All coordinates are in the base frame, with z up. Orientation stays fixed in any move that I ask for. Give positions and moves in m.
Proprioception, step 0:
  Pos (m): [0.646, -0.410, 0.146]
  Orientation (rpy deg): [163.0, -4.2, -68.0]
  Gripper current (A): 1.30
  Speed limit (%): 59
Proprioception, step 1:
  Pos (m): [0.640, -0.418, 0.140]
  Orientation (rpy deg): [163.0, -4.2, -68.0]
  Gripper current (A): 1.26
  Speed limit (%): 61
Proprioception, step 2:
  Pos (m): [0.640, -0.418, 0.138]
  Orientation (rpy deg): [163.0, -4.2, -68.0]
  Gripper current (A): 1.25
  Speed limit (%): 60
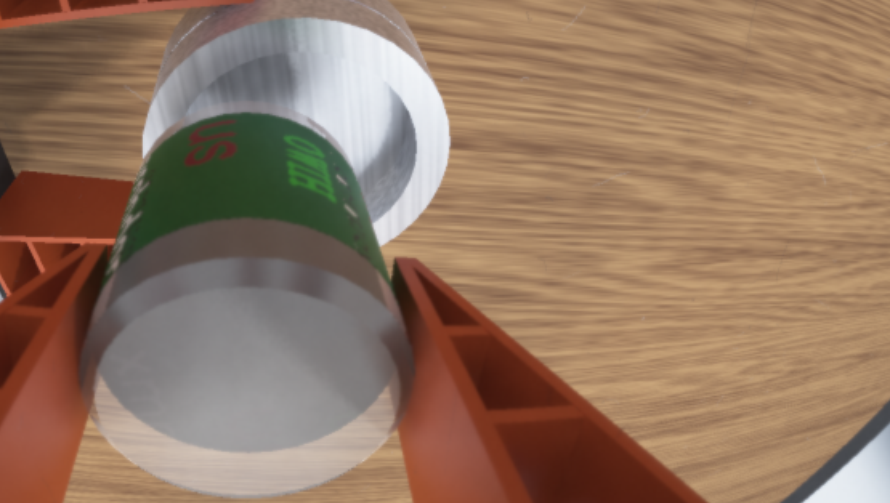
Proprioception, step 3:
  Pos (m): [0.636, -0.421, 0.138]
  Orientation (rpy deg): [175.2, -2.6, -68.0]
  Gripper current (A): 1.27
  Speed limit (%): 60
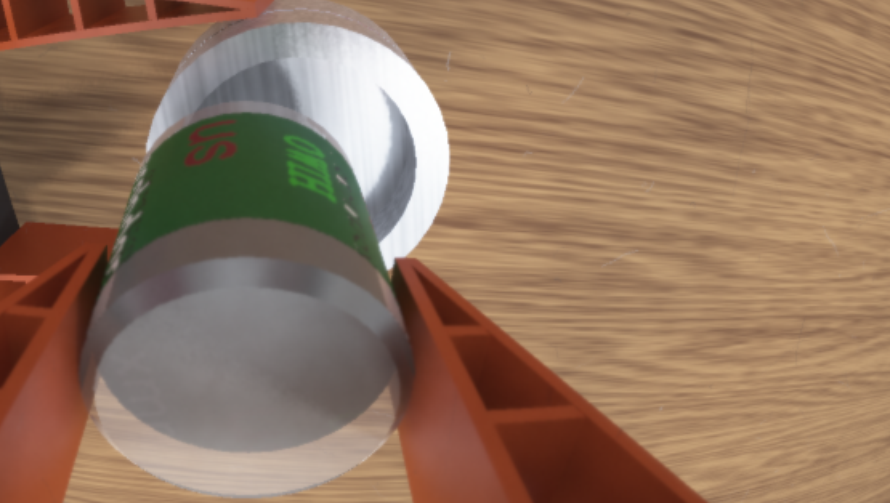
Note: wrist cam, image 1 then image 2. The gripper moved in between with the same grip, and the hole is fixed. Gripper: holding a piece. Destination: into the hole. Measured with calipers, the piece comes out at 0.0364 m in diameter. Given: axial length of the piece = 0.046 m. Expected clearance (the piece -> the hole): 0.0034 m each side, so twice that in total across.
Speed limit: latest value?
60%

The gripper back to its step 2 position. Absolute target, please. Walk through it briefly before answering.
Now at [0.636, -0.421, 0.138]
Move by [0.004, 0.003, 0.000]
x: 0.636 + 0.004 = 0.640
y: -0.421 + 0.003 = -0.418
z: 0.138 + 0.000 = 0.138
Answer: [0.640, -0.418, 0.138]

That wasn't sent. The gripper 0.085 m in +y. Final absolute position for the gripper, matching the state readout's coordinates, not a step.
[0.636, -0.336, 0.138]
